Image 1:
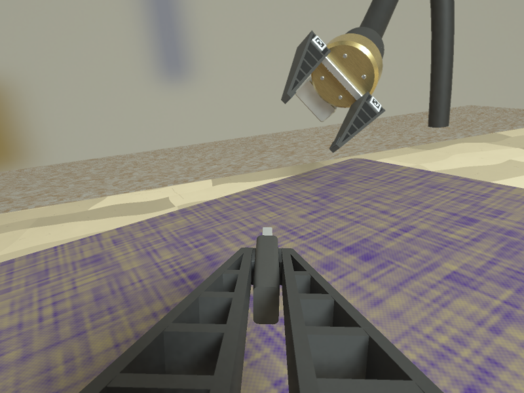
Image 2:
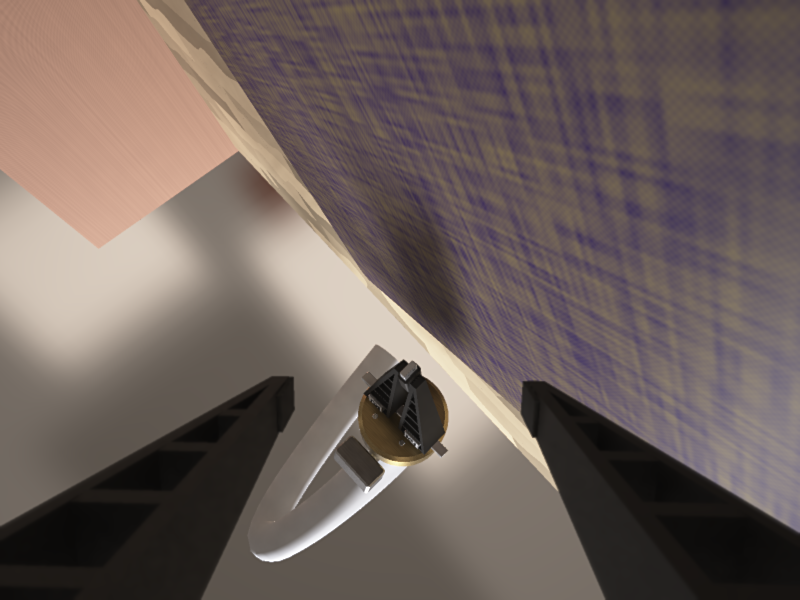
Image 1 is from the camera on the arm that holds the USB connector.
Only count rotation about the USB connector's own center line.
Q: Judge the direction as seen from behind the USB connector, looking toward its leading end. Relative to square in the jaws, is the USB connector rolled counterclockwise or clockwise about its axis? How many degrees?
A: 0°

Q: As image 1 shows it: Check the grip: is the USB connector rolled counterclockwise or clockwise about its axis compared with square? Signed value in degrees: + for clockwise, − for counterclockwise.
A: 0

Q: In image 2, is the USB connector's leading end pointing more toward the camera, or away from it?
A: Toward
